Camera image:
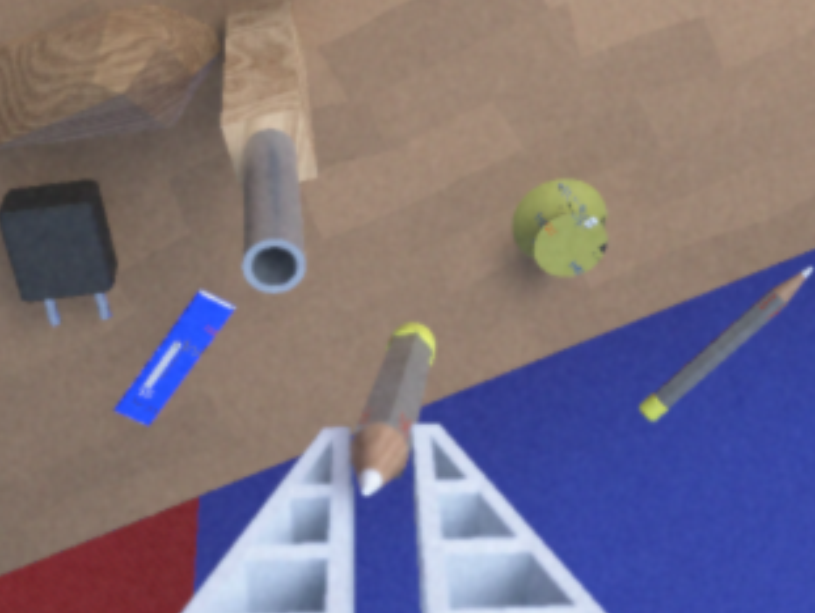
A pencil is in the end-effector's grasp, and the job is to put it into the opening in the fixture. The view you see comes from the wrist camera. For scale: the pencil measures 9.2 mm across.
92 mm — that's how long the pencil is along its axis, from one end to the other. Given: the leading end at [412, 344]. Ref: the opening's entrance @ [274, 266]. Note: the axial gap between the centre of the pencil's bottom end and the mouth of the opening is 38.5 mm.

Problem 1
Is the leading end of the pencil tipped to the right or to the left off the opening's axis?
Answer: right
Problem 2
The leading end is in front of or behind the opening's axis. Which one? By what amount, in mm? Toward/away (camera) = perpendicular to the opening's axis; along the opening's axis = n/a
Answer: in front, 1.6 mm
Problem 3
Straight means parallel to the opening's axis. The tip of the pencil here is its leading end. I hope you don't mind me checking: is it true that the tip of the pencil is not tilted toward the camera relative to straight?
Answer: Yes
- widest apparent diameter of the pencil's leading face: 36 px
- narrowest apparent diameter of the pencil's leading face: 35 px
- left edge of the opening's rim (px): [251, 269]
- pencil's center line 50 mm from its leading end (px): [393, 406]
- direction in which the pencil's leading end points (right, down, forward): [0.11, -0.09, 0.99]
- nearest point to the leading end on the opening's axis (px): [277, 367]
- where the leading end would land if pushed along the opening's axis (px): [391, 246]
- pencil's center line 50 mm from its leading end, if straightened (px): [450, 525]
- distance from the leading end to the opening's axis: 27.2 mm
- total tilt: 27°
